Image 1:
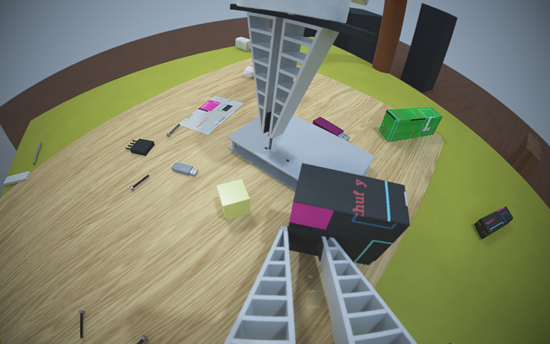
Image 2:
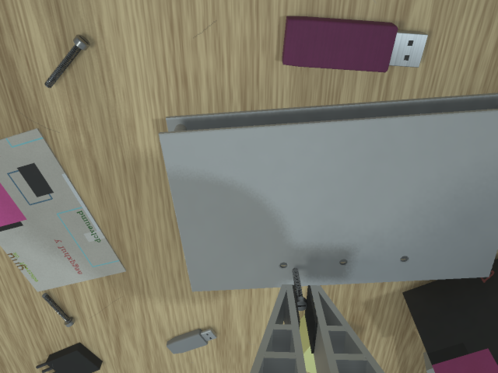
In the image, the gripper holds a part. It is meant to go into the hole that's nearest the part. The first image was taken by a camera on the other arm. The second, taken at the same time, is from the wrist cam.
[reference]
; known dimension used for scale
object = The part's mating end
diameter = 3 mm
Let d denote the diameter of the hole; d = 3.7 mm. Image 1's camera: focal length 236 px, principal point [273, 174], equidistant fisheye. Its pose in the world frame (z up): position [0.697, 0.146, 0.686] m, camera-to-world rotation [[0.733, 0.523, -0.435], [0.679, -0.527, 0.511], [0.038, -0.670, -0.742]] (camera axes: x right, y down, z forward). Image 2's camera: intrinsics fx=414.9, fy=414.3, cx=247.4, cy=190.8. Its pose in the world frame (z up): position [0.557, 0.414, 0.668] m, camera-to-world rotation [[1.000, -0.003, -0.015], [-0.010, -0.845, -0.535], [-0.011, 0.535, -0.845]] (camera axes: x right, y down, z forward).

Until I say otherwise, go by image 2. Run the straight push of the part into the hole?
No. Tilt the part's back end 8° to the far side, pivoting on its tip. Shift the part 5 mm left and 1 mm to the near side. Then guide it straight in.
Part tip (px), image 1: [269, 148]
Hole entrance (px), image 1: [266, 147]
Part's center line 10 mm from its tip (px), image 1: [270, 140]
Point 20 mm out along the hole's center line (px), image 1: [266, 132]
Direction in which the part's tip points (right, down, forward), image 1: [-0.14, 0.73, 0.67]
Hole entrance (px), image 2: [283, 265]
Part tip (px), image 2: [295, 270]
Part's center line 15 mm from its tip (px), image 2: [298, 290]
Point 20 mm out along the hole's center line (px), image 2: [286, 297]
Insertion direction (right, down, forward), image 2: [0.01, -0.54, 0.84]
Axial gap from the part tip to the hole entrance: 2 mm
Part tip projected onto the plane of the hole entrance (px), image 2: [294, 266]
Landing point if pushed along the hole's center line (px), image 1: [269, 150]
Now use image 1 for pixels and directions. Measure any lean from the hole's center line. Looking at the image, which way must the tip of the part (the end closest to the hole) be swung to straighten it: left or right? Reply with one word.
right
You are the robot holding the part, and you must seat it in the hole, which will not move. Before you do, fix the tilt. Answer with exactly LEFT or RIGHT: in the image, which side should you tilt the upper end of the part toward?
LEFT
